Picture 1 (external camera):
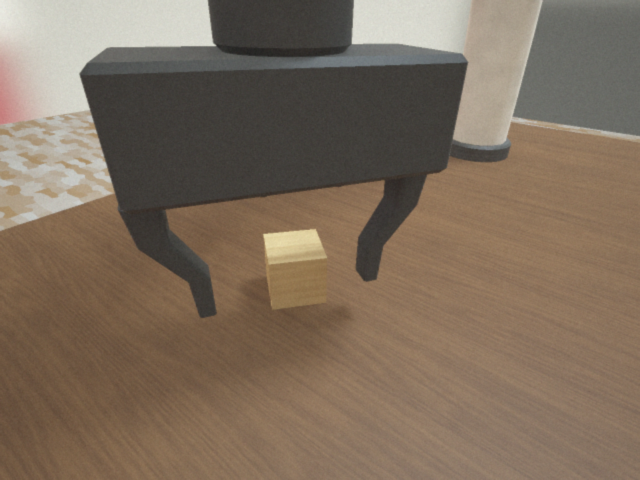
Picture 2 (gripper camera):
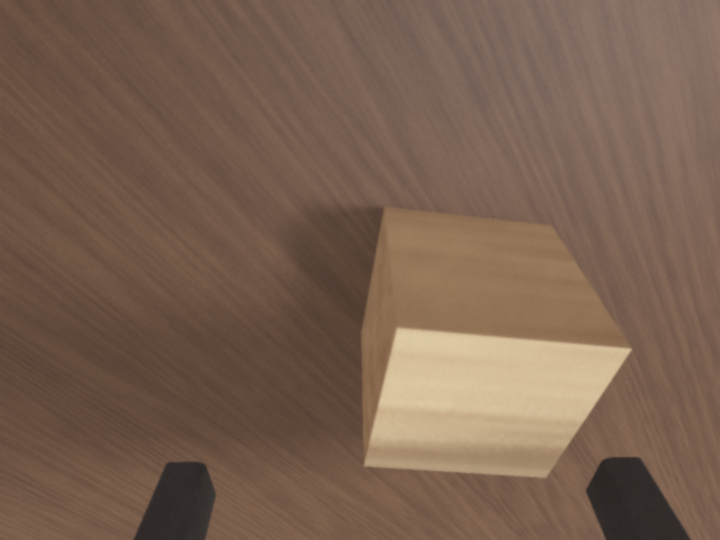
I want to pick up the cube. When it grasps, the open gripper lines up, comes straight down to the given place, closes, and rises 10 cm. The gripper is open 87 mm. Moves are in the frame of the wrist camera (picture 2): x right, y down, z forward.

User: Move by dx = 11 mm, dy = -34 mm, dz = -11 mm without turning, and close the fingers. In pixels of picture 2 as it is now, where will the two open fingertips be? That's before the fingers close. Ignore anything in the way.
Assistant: (246, 339) and (672, 335)

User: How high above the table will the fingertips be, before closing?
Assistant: 18 mm

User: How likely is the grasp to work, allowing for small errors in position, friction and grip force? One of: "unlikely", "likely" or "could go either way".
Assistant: likely
